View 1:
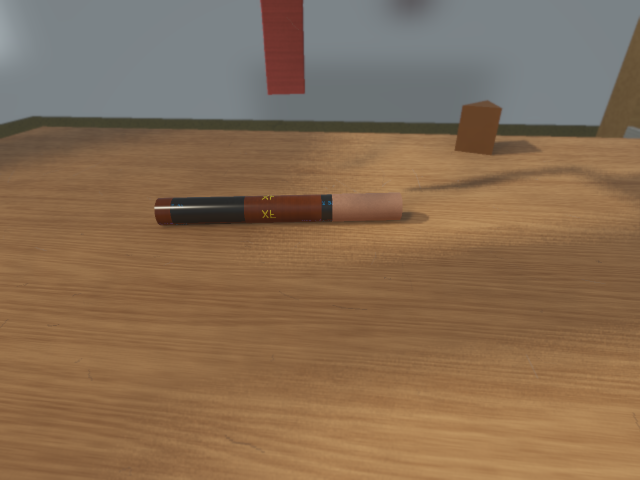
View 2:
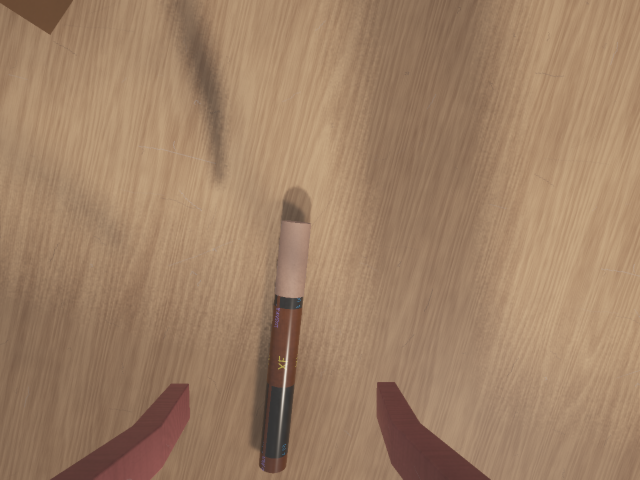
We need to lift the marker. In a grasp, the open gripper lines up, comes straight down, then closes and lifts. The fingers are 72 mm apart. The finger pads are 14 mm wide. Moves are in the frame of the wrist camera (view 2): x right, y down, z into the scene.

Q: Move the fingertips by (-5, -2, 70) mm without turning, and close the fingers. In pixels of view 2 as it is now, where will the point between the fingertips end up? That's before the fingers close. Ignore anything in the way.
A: (286, 347)

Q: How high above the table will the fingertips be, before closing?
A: 8 mm

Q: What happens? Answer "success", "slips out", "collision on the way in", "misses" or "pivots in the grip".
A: success
